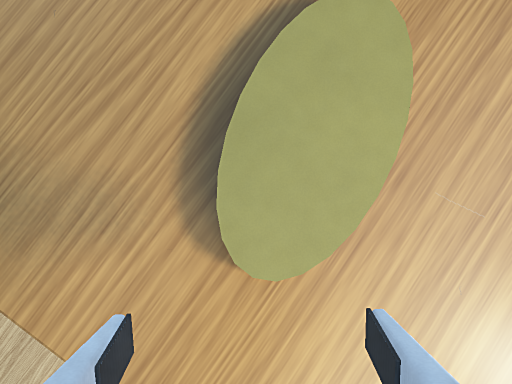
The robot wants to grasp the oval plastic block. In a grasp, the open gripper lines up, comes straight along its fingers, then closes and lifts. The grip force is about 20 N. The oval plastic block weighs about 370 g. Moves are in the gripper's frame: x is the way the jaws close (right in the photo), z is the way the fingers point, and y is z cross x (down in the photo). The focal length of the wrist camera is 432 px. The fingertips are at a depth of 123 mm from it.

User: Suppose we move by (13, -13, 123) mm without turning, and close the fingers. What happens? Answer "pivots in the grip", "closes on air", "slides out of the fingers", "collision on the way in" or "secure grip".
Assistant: collision on the way in

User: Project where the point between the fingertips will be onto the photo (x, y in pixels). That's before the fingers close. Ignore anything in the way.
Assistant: (273, 196)

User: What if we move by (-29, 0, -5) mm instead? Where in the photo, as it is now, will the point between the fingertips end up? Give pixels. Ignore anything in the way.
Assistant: (142, 341)
